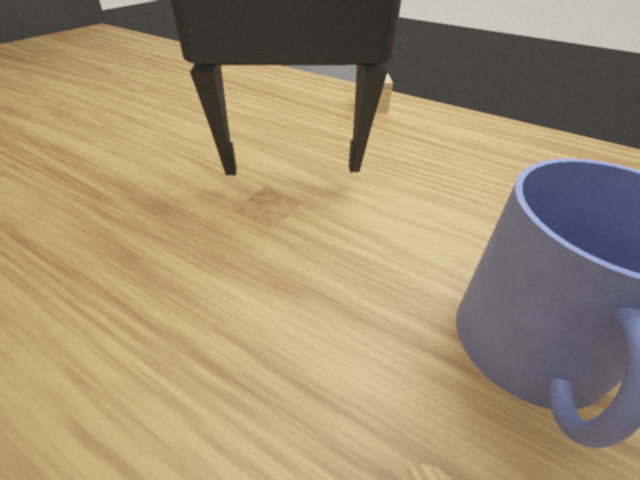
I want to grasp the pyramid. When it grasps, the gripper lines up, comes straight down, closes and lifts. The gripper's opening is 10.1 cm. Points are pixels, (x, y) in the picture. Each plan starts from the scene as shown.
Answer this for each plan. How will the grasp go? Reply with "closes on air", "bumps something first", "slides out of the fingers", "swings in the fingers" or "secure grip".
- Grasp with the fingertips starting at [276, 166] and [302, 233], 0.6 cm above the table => slides out of the fingers
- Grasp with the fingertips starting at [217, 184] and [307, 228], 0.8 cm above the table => slides out of the fingers
